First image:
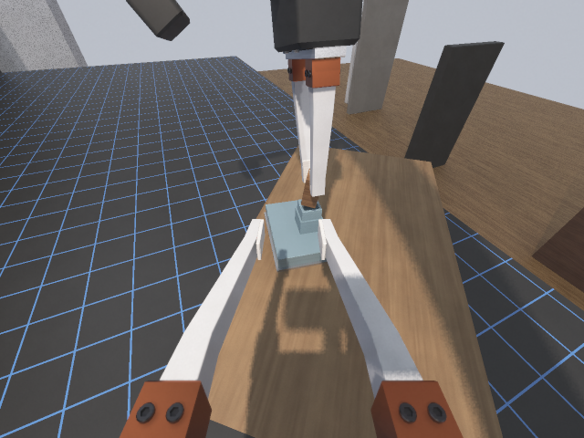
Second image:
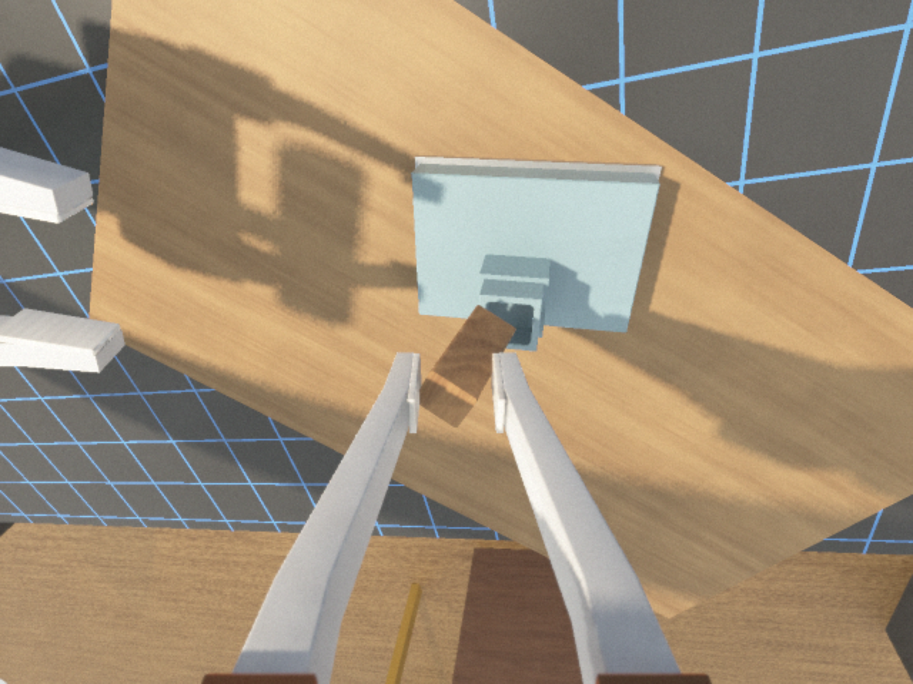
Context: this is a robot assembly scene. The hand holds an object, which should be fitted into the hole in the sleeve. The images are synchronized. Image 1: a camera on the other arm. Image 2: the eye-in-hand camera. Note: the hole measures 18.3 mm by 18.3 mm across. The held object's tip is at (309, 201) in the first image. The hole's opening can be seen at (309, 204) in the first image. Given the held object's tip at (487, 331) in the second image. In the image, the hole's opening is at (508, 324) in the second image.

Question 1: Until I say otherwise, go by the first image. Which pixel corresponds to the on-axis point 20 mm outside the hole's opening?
(310, 190)

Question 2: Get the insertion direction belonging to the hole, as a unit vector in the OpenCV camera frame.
[-0.01, 0.74, 0.67]

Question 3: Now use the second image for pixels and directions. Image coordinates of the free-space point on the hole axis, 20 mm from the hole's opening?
(503, 353)

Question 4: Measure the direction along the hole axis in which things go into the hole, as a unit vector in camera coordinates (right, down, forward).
[0.18, -0.55, 0.82]

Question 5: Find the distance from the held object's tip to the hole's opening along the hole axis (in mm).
11.3

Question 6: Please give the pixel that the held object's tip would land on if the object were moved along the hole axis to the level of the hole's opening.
(490, 316)

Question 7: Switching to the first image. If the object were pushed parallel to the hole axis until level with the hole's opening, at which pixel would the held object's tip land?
(308, 208)

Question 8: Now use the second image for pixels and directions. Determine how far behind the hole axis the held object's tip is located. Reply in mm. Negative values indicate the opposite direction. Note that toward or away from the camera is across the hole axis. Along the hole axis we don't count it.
-2.1

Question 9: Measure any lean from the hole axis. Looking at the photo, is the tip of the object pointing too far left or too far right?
It's pointing too far right.

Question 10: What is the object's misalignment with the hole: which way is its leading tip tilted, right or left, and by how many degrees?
Right, 11.9 degrees

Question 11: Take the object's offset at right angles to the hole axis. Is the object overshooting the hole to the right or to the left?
left

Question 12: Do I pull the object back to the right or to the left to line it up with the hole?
right

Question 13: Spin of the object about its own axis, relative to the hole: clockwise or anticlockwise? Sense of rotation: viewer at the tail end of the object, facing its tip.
Clockwise

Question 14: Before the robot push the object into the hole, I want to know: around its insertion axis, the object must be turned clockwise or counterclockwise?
Counterclockwise

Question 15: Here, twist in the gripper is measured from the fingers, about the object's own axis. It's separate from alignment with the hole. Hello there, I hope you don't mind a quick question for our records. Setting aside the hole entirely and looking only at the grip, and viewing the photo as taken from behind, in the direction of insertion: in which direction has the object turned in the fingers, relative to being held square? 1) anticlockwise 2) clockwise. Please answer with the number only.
2

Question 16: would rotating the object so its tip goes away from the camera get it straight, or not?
yes

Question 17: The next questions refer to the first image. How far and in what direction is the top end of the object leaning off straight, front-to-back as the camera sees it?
10.8° toward the camera

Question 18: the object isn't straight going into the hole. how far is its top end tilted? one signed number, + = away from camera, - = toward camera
-10.8°

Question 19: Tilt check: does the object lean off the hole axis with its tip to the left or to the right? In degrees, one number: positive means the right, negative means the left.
-6.4

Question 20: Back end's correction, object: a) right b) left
b
